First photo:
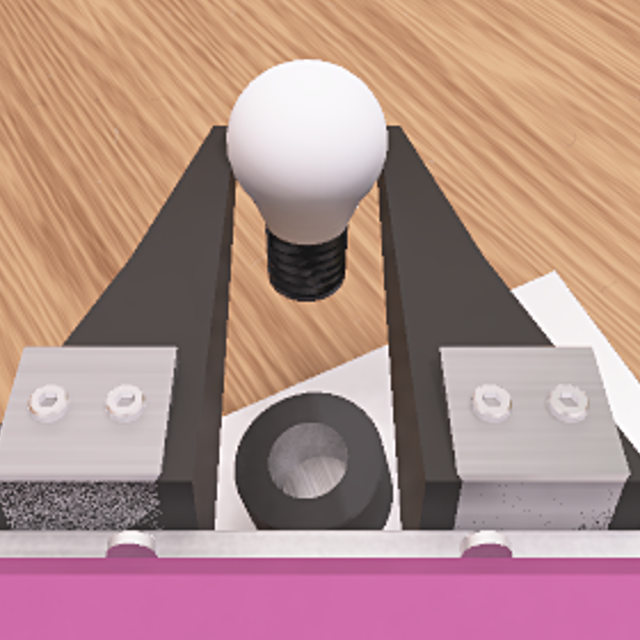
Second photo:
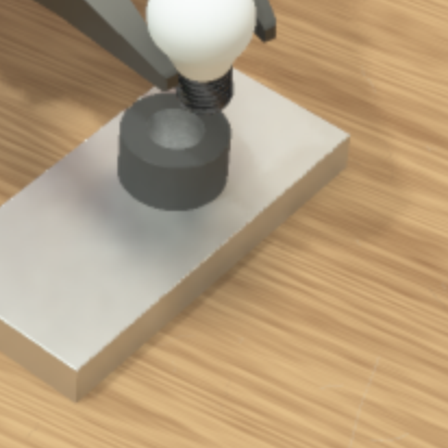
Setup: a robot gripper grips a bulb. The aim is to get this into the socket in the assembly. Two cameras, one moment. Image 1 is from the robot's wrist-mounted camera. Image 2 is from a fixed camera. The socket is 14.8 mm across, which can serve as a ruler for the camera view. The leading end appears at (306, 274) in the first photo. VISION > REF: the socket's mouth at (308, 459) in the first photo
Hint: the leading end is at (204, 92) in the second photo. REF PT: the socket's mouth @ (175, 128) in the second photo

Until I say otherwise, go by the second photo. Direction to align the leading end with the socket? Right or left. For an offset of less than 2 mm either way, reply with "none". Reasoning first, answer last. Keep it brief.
Leading end at (204, 92), socket at (175, 128)
Gap along the axis ≈ 29.8 mm
Pushed straight in, it lands at (197, 183)
Its miss has a component of 26.0 px right
Scale that way ≈ 4.06 px/mm
Offset = 26.0 / 4.06 = 6.4 mm
Final answer: left
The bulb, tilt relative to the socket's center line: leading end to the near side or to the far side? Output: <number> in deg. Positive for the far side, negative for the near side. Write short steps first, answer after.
If it were straight, the bulb would be seen about 48° from end-on
It's seen about 36° from end-on
Its upper end leans 48 - 36 = 12° to the near side, so its leading end points to the far side
Final answer: 12
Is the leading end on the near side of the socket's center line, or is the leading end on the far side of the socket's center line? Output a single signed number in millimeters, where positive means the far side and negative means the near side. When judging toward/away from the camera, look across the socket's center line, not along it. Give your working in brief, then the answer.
The second photo: leading end at (204, 92), socket at (175, 128)
The first photo: leading end at (306, 274), socket at (308, 459)
Let g be the gap along the axis, d the offset away from the second photo's camera, and s the offset to the right in the second photo
s ≈ 6.4 mm
In the second photo it looks 8.9 mm out along the axis: 0.73 g + 0.68 d = 8.9
In the first photo it looks 28.7 mm out along the axis: 0.47 g - 0.54 d + 0.7 s = 28.7
Solving: g = 29.8 mm, d = -18.9 mm
Final answer: -18.9
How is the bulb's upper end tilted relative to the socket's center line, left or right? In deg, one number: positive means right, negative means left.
-4
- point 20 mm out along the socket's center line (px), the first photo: (287, 405)
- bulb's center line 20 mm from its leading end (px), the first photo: (306, 187)
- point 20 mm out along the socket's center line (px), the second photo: (179, 68)
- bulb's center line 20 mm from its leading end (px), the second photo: (202, 41)
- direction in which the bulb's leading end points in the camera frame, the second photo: [0.10, 0.67, 0.73]
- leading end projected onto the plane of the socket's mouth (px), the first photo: (333, 364)
